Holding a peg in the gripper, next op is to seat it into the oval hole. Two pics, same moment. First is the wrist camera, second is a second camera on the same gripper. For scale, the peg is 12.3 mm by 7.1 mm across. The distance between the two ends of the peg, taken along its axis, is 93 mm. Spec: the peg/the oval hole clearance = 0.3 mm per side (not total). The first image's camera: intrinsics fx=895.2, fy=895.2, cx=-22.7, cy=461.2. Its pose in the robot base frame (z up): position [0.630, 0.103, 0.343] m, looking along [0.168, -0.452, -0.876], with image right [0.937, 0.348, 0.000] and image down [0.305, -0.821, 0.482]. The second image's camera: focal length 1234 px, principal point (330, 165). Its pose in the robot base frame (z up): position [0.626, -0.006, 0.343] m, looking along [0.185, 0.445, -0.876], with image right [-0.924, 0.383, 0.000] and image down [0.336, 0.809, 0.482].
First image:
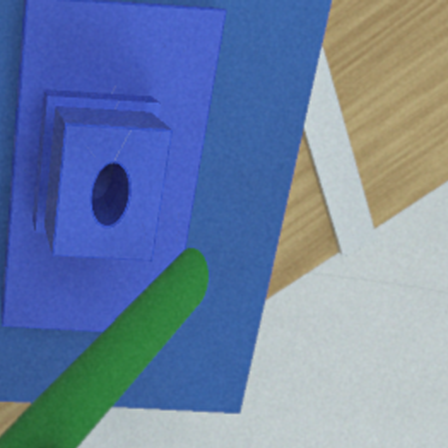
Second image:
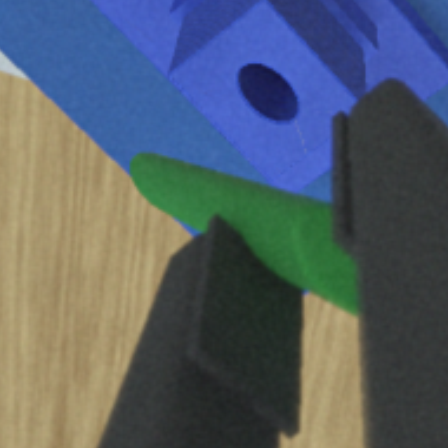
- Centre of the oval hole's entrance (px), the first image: (110, 195)
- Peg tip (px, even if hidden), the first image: (190, 278)
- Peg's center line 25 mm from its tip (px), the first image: (141, 332)
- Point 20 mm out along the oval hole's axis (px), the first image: (124, 218)
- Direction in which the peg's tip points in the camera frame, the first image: [0.50, -0.50, 0.71]
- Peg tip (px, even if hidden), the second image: (162, 183)
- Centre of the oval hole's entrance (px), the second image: (268, 94)
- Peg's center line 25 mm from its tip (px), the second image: (193, 196)
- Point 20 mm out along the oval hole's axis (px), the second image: (262, 148)
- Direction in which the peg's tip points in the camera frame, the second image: [-0.29, -0.05, 0.95]
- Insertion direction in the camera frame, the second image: [0.00, -0.48, 0.88]
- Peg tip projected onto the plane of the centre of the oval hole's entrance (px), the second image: (182, 101)
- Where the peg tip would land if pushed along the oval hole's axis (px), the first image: (163, 238)
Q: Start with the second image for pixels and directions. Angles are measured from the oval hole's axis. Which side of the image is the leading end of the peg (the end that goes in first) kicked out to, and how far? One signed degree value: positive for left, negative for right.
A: 12°
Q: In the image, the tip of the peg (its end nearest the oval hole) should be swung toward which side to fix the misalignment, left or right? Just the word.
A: right
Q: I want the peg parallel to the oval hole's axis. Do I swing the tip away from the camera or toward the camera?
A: Toward
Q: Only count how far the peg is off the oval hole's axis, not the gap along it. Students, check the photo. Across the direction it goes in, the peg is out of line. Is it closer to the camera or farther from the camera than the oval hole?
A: Farther
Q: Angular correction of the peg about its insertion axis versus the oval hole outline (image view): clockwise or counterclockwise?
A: clockwise
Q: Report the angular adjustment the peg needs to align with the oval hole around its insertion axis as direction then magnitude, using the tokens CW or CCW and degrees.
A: CW 3
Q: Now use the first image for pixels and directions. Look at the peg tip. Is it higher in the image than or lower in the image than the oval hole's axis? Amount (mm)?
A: Lower, 9.1 mm
